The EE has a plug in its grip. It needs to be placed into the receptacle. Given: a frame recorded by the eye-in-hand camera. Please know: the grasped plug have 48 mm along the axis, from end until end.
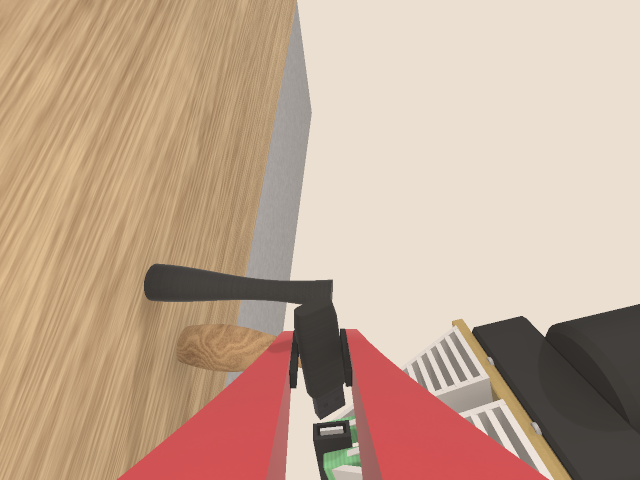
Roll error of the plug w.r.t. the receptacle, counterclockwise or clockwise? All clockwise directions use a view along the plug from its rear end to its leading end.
Counterclockwise
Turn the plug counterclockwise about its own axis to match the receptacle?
No
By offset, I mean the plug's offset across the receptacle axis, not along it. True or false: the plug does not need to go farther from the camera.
False
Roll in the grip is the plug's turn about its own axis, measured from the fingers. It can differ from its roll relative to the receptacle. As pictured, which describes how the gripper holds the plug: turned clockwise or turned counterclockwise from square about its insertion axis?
It's held turned counterclockwise from square.
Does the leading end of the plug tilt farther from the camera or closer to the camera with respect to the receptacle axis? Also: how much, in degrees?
0 deg
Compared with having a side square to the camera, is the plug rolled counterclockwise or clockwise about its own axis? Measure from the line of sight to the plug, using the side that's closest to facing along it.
Counterclockwise
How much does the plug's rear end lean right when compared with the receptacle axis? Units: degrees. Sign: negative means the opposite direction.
0
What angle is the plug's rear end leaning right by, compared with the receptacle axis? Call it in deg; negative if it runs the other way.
0
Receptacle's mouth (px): (331, 429)
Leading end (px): (330, 409)
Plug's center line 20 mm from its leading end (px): (323, 369)
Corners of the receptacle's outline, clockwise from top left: (316, 425), (345, 422), (346, 432), (316, 435)
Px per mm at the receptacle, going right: 2.4
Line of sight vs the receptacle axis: 40 deg
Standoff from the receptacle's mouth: 12.6 mm
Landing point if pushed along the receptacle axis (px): (334, 431)
